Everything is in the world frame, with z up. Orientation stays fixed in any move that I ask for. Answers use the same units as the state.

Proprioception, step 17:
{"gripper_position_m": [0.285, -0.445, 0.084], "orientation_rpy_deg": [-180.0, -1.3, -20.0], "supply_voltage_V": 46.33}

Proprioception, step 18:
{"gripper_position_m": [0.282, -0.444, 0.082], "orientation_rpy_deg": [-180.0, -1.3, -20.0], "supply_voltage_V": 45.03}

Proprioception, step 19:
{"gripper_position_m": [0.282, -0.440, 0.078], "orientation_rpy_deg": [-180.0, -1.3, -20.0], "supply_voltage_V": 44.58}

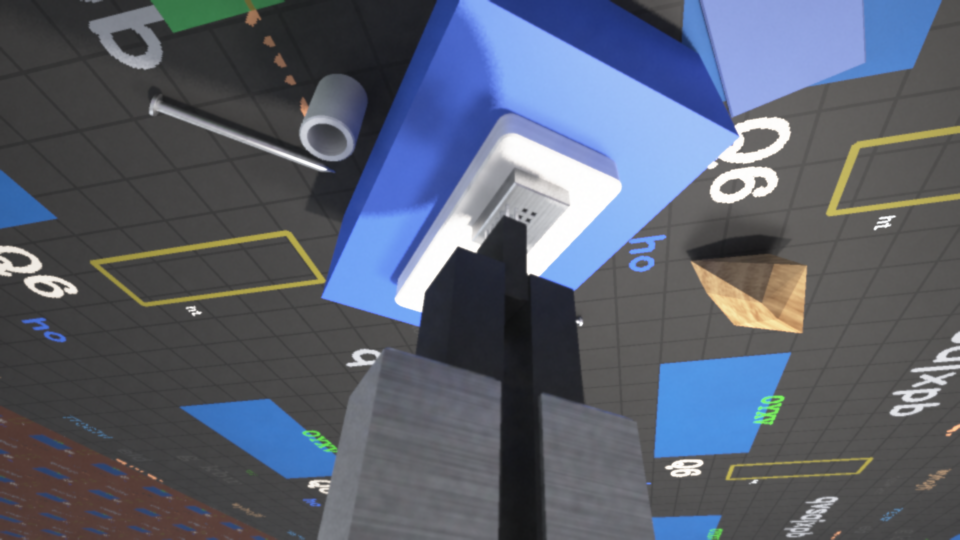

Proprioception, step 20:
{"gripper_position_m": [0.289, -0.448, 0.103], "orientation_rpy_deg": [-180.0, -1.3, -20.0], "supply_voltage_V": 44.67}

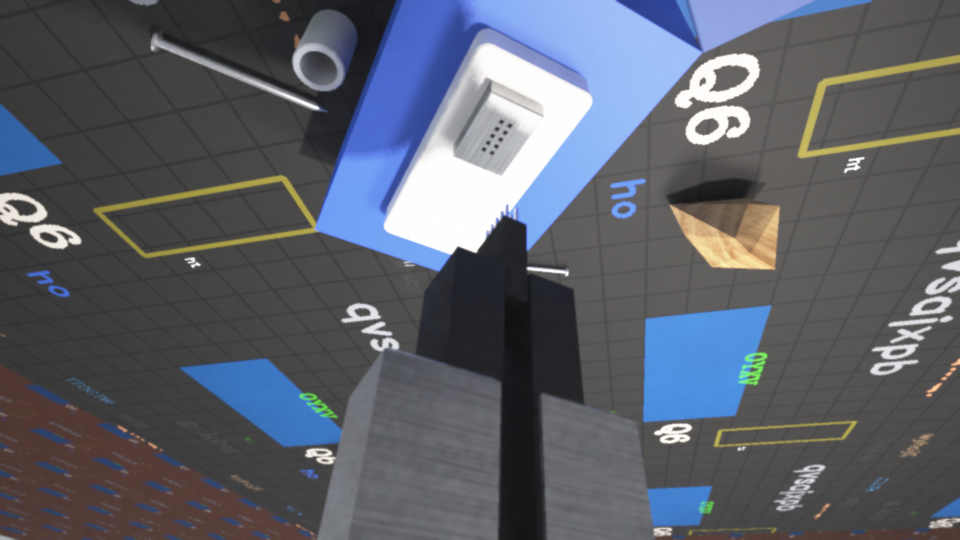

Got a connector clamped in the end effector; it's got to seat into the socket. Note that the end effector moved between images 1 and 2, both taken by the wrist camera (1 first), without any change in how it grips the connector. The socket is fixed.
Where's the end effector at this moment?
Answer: [0.289, -0.448, 0.103]
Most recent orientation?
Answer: [-180.0, -1.3, -20.0]
